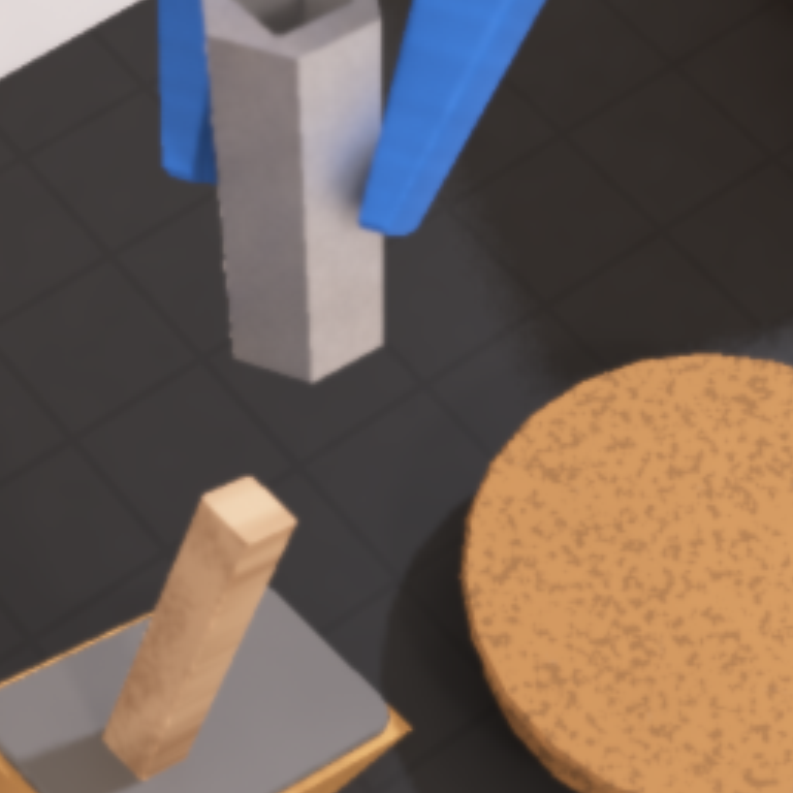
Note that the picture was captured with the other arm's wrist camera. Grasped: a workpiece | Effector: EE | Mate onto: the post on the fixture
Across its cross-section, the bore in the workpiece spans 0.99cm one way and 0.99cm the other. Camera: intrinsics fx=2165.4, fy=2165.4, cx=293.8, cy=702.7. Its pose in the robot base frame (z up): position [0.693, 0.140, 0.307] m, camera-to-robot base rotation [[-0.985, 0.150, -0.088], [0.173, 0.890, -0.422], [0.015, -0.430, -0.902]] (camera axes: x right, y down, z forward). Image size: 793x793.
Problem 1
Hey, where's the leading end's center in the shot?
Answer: [304, 322]
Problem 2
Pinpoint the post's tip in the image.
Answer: [249, 509]
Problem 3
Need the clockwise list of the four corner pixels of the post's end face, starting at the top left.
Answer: [200, 496], [250, 475], [298, 521], [248, 544]
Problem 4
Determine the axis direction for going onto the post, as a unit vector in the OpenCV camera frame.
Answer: [-0.33, 0.64, 0.69]
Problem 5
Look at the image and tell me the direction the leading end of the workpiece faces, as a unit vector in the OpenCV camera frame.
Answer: [0.04, 0.57, 0.82]
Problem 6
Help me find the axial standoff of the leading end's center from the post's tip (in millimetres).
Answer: 29.9 mm
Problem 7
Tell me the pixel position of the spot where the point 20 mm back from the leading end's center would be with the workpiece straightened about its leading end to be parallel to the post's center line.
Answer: [362, 187]
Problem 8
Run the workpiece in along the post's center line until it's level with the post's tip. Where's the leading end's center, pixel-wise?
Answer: [228, 499]
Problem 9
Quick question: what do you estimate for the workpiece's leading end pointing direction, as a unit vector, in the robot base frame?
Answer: [-0.02, 0.17, -0.99]
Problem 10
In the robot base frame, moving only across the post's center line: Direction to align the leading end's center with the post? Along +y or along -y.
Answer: +y
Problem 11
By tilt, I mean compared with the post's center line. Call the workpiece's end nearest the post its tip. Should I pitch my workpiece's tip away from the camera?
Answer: No.
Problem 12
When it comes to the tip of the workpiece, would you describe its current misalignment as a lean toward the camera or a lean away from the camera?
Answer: Away
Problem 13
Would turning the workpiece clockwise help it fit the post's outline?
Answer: No.
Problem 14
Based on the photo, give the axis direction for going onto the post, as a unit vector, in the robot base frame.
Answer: [0.36, 0.22, -0.91]
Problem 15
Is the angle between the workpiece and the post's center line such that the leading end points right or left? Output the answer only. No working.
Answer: right
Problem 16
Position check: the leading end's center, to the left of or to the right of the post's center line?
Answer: left
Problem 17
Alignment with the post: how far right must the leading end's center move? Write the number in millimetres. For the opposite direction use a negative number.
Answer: 3.1
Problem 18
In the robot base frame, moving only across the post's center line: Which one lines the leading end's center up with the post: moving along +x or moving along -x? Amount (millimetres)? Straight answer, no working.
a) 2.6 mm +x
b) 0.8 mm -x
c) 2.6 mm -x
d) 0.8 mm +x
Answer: c
